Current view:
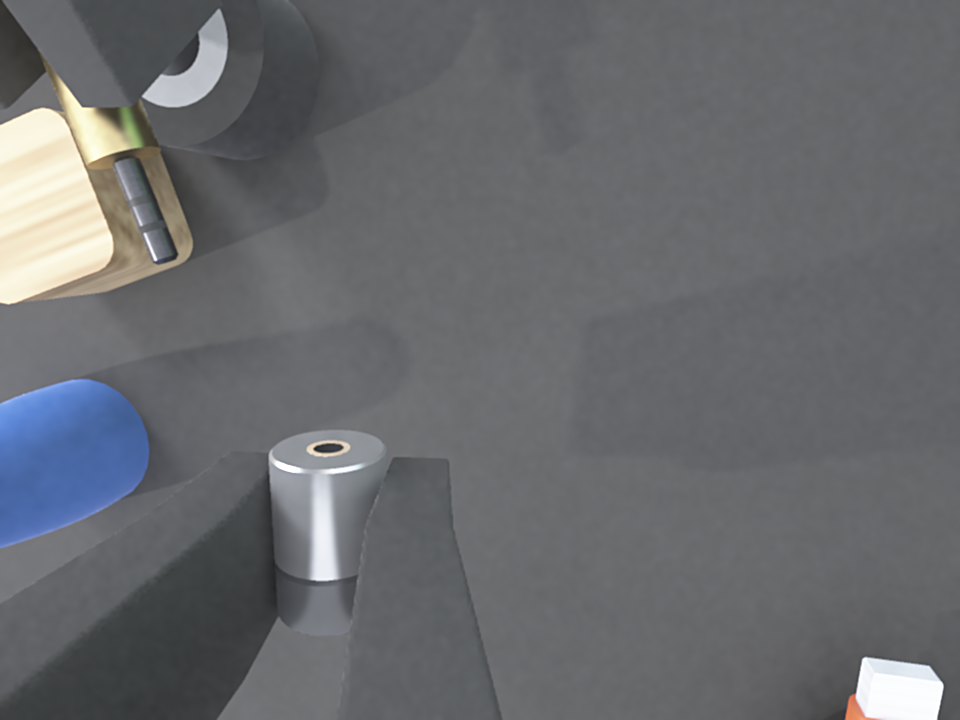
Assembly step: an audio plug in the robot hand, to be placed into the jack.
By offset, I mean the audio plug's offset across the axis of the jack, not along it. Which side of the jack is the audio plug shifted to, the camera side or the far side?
The far side, 13 mm.
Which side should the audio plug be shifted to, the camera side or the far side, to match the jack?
The camera side, 13 mm.
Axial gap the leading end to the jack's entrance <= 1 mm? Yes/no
No
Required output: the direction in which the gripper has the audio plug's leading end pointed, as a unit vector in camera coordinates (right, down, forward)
[0.30, 0.93, 0.20]
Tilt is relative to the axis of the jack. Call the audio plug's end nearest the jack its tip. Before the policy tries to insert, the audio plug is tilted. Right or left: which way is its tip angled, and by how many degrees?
Right, 17 degrees
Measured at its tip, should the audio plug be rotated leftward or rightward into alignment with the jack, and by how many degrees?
Leftward, 17°
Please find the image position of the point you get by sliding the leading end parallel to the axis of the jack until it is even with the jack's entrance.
[181, 428]
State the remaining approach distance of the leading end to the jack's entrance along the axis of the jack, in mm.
24 mm
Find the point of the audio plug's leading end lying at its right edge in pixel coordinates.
[176, 259]
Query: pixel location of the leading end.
[167, 262]
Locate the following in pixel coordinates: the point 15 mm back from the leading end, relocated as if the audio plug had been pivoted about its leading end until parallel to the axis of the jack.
[156, 144]
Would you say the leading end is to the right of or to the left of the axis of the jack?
Left
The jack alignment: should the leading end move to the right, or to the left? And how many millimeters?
Right, 19 mm
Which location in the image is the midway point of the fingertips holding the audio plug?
[94, 55]
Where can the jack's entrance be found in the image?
[328, 448]
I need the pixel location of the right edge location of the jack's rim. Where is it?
[343, 446]
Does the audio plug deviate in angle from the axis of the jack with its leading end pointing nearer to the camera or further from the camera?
Nearer
